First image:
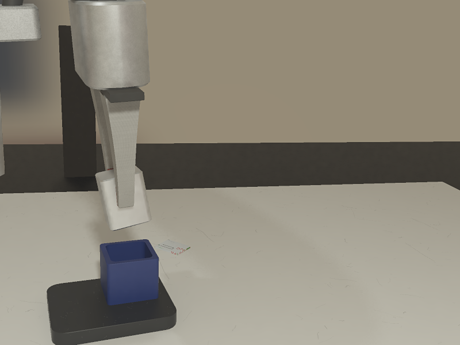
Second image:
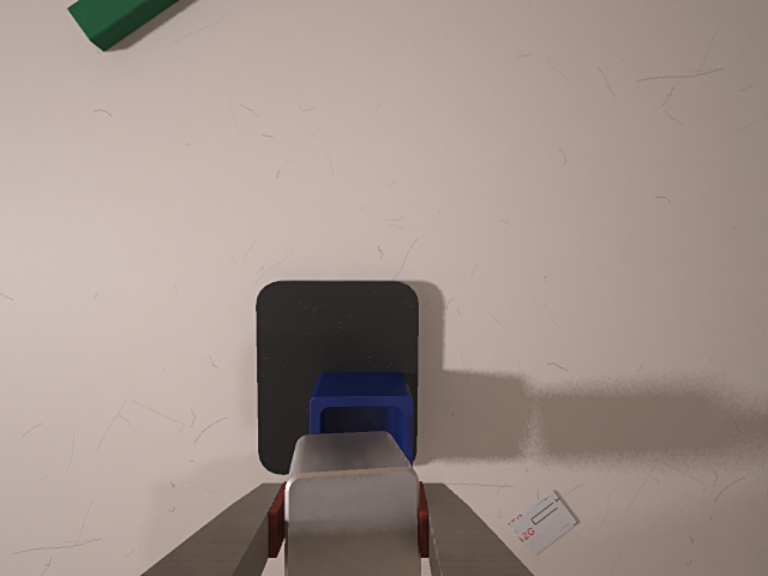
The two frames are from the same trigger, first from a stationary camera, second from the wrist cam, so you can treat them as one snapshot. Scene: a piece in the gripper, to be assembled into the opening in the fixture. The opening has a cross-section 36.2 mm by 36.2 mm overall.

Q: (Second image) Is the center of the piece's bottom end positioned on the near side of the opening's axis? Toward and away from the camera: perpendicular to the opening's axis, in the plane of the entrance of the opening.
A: yes
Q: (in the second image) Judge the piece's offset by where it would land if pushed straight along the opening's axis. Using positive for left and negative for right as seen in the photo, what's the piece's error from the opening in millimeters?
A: +5.7 mm
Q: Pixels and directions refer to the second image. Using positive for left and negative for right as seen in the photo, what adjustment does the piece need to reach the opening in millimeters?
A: -5.7 mm
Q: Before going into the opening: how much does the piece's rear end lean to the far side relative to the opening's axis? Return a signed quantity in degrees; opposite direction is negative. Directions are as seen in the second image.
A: -10
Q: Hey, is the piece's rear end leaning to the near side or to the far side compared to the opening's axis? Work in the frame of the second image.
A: near side
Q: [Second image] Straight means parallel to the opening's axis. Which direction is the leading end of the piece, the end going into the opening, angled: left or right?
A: left
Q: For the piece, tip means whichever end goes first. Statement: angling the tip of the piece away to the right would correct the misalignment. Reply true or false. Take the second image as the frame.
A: true
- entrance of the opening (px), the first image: (128, 251)
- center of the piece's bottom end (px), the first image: (128, 220)
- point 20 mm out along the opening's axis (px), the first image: (128, 230)
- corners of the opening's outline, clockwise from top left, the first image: (104, 245), (144, 240), (153, 257), (111, 262)
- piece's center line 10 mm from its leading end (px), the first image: (126, 209)
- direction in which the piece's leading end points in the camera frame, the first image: [0.15, 0.96, 0.25]
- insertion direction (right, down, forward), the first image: [-0.05, 0.96, 0.28]
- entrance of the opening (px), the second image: (361, 447)
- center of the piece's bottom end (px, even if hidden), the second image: (345, 482)
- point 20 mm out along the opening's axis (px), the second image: (361, 470)
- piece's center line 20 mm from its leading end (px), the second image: (348, 505)
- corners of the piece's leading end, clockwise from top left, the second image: (298, 437), (390, 432), (392, 527), (298, 535)
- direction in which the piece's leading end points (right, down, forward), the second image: [-0.14, 0.10, 0.98]
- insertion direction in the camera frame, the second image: [-0.05, -0.07, 1.00]
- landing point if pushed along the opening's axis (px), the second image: (348, 444)
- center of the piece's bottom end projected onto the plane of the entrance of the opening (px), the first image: (128, 253)
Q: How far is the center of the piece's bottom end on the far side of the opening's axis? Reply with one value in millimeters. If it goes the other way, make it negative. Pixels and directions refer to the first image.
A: -5.8
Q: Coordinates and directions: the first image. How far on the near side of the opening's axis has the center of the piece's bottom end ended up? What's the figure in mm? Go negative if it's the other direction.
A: 5.8
